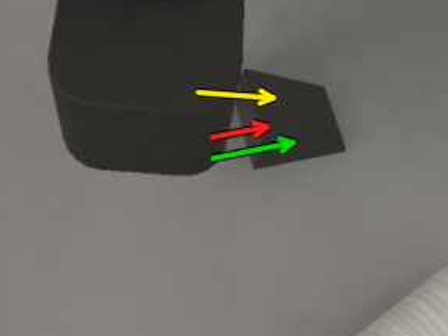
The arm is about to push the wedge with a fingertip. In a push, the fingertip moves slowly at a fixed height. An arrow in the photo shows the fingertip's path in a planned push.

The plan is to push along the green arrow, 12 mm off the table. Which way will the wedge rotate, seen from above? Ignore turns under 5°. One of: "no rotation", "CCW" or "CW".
CCW
